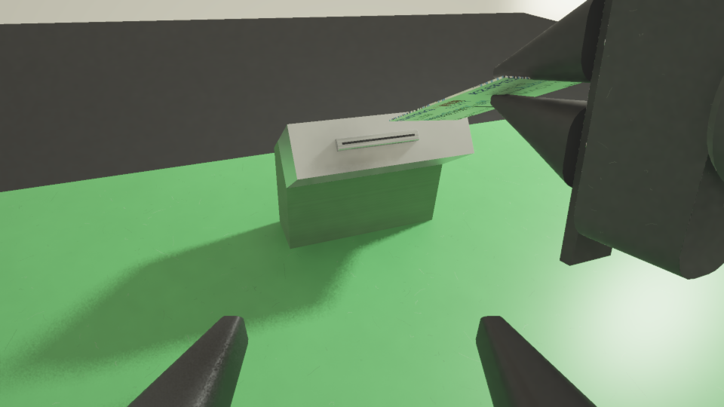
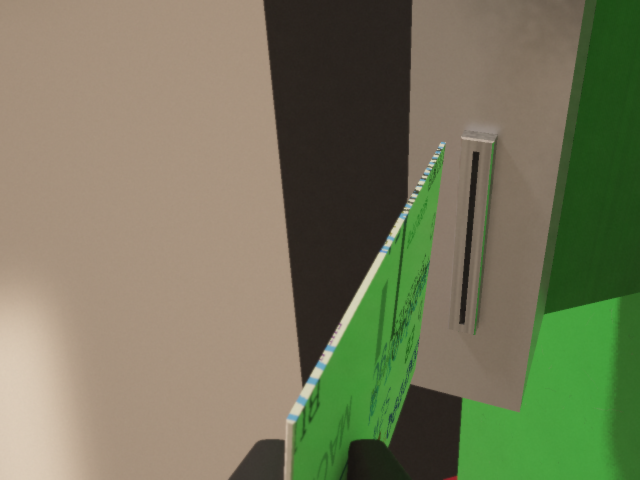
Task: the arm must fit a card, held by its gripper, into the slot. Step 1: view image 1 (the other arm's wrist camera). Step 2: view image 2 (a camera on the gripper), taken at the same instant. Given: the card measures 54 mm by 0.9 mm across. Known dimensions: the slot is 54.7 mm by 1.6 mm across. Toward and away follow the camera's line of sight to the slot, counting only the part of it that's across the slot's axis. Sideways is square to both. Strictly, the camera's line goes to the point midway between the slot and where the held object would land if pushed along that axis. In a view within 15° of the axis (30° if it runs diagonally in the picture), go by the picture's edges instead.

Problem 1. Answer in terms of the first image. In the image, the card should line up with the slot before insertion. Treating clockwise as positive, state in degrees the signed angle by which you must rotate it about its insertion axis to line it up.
-3°
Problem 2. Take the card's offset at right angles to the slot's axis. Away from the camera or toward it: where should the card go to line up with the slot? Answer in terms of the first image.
Toward it
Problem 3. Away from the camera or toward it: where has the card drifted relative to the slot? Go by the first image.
Away from it
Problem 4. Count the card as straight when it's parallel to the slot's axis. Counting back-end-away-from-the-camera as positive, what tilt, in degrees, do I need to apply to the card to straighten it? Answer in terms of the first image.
-7 degrees
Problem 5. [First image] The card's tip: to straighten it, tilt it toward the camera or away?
Away, by 7°.
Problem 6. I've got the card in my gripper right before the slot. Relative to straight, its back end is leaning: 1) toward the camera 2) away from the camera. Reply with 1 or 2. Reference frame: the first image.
2
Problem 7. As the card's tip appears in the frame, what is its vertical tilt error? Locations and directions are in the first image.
Tip tilted up
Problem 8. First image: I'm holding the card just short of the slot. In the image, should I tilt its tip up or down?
Down
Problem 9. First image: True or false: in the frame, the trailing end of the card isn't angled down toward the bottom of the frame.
False
